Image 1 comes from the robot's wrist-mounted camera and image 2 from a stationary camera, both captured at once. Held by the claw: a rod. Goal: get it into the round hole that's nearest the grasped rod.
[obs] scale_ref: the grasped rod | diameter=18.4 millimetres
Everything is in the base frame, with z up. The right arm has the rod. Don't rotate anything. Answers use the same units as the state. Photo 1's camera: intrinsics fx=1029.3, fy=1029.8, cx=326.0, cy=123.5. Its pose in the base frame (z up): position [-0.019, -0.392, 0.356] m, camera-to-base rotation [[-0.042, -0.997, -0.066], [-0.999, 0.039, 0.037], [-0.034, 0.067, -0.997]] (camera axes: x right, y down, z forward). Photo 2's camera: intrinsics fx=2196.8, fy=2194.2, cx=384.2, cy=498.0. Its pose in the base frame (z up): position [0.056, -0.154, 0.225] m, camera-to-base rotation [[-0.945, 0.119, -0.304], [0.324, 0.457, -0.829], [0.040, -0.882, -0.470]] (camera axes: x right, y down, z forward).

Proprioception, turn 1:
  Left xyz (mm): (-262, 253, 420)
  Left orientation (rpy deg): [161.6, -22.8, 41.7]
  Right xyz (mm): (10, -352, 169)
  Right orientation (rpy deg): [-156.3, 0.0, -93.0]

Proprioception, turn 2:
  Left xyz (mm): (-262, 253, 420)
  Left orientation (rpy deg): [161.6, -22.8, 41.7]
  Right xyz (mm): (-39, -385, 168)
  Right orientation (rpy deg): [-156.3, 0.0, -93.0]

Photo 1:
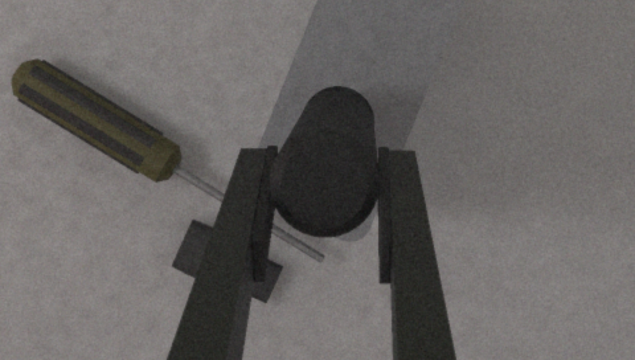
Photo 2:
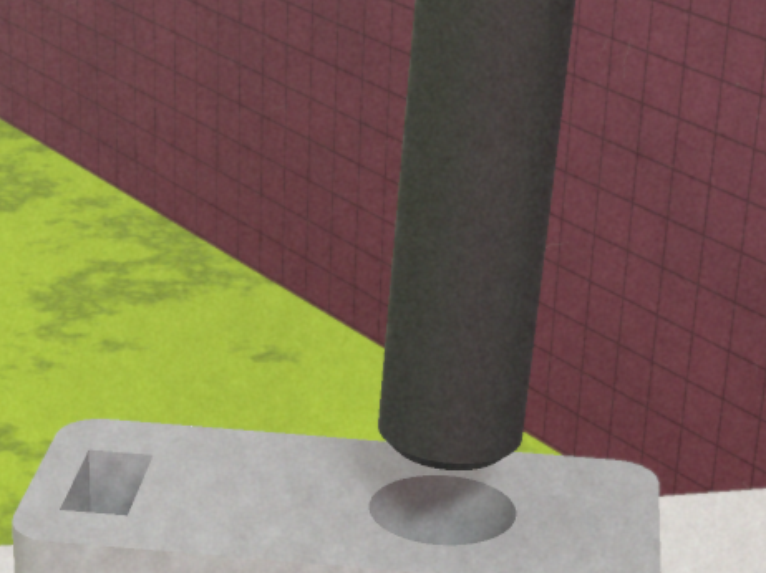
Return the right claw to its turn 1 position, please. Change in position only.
(49, 33, 1)
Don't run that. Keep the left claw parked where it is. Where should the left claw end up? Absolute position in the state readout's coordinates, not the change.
(-262, 253, 420)
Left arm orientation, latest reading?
[161.6, -22.8, 41.7]
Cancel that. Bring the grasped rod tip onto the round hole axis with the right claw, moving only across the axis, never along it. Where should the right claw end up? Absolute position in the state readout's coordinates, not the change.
(-39, -385, 168)
